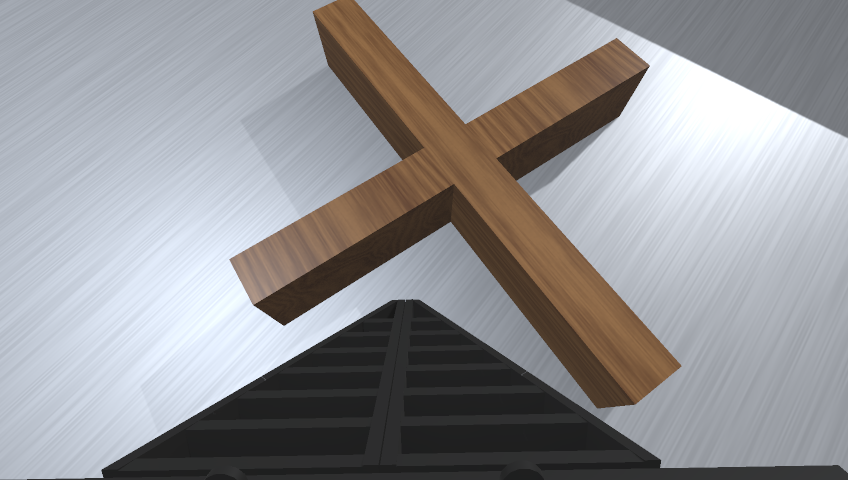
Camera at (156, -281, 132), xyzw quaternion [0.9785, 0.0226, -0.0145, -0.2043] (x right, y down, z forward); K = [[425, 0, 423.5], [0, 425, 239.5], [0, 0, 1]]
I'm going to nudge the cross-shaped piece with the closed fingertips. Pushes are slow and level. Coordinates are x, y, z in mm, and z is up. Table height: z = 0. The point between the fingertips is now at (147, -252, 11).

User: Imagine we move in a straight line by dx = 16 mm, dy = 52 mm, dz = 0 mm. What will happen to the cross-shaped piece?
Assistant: It slides along with almost no turn.

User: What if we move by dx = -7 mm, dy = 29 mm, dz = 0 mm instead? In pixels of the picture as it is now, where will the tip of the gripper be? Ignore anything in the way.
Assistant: (389, 221)
